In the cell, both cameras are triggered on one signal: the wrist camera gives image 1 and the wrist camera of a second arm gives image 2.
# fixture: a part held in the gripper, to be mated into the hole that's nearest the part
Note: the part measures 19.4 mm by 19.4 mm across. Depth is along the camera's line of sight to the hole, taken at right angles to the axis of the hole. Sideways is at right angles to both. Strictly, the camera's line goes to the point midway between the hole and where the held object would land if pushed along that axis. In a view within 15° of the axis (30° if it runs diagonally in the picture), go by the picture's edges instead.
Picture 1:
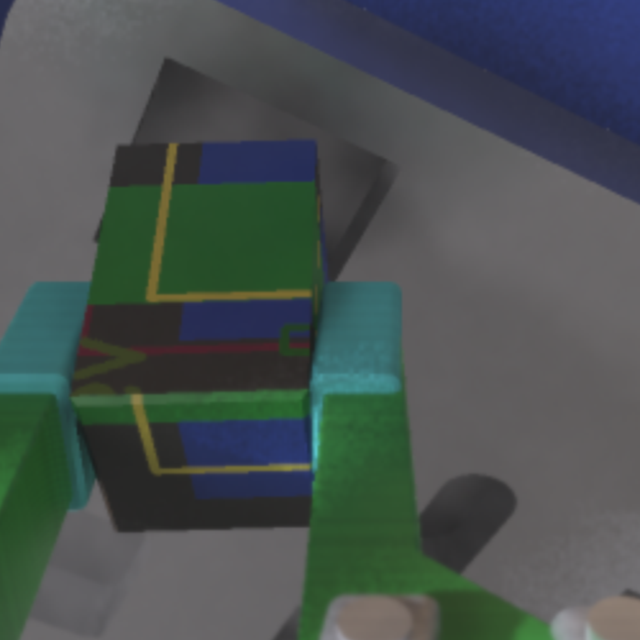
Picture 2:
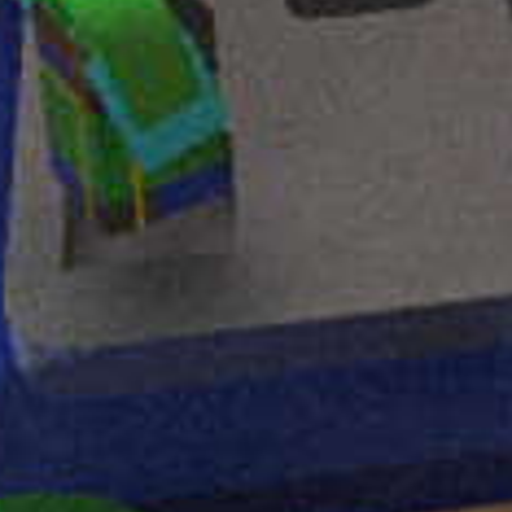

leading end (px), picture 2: [139, 187]
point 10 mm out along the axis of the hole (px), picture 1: [222, 263]
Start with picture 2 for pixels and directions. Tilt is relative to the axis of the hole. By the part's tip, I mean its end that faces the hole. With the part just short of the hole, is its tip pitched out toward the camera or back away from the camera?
Out toward the camera
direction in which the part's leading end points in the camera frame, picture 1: [-0.03, -0.76, 0.65]
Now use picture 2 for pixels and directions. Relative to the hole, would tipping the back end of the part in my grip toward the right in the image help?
No
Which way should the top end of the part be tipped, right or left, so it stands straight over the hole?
It should be tipped left.
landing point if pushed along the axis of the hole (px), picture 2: [142, 203]
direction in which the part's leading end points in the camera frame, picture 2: [-0.03, 0.88, 0.48]
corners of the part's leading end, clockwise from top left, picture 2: [57, 178], [167, 139], [221, 196], [108, 239]
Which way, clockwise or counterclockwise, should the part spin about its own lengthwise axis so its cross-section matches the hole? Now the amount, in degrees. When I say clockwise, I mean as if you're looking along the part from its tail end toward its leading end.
clockwise, 26.5°
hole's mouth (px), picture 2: [150, 197]
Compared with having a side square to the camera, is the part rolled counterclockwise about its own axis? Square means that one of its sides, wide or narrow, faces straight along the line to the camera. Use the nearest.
yes
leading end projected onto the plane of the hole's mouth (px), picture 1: [235, 192]
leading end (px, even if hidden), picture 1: [228, 212]
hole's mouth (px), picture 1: [241, 205]
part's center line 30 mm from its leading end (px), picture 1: [207, 442]
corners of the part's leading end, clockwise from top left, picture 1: [124, 145], [310, 140], [322, 273], [155, 278]
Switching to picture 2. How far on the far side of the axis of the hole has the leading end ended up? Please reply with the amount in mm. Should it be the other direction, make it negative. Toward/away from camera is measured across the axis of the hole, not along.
-1
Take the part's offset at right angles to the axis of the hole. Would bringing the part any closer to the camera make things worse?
Yes
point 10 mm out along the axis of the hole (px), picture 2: [142, 150]
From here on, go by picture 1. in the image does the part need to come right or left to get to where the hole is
right
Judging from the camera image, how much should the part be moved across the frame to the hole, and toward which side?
1 mm toward the right
